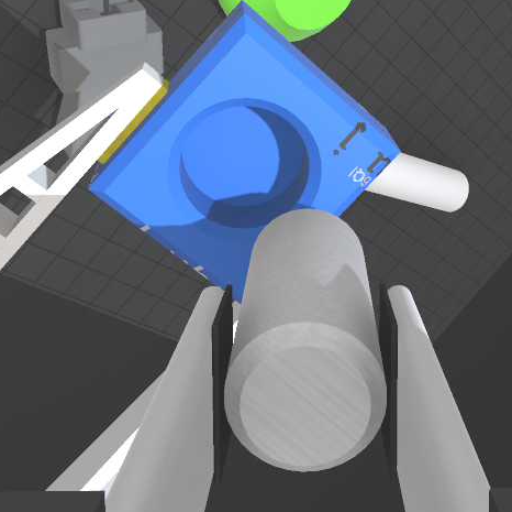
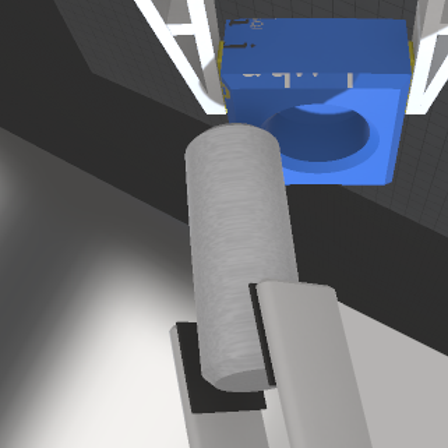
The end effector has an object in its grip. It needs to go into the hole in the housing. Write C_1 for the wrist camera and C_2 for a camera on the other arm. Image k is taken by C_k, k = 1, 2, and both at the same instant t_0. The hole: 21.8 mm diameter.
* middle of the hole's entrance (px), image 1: [245, 172]
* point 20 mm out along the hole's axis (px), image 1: [249, 220]
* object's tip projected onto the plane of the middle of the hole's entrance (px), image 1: [305, 250]
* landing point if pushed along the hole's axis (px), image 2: [232, 131]
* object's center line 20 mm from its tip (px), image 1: [307, 306]
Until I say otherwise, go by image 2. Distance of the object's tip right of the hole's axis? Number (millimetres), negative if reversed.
-18
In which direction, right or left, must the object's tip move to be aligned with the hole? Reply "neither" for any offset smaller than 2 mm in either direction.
right
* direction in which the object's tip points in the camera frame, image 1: [-0.01, -0.21, 0.98]
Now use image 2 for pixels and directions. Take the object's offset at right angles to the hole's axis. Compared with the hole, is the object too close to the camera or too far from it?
Too close
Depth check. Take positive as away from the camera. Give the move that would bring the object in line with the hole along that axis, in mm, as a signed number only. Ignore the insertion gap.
+3
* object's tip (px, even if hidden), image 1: [307, 259]
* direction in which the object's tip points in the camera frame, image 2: [-0.14, -0.90, 0.41]
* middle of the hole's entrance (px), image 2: [317, 141]
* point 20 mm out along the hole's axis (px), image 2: [318, 227]
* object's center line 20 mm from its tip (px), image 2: [240, 233]
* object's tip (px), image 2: [231, 144]
